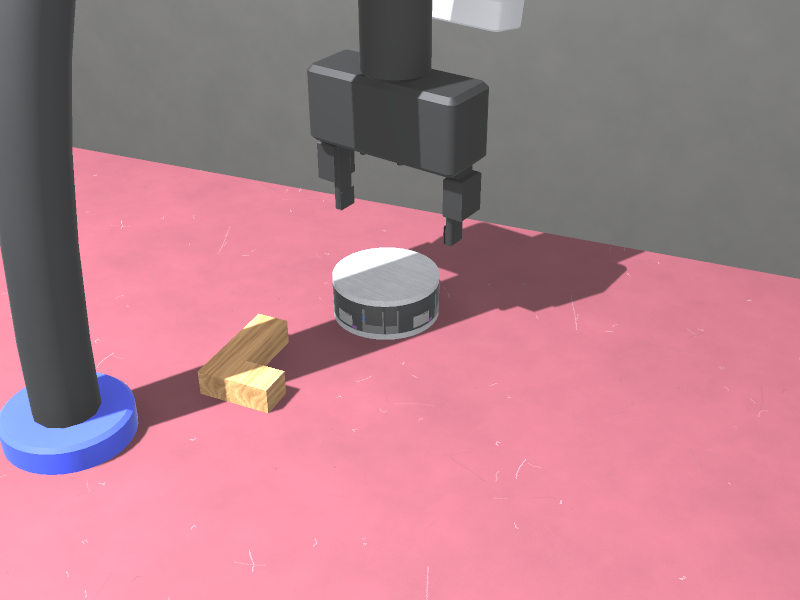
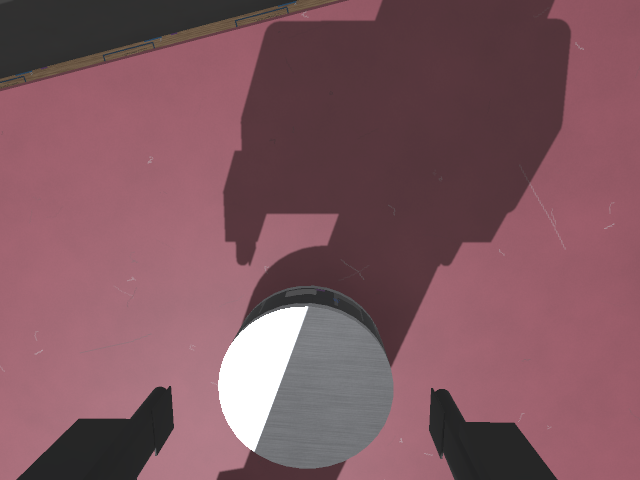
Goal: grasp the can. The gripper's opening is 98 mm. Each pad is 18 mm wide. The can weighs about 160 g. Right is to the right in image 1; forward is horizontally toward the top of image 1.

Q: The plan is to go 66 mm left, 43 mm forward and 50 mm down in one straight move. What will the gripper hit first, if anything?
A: The can
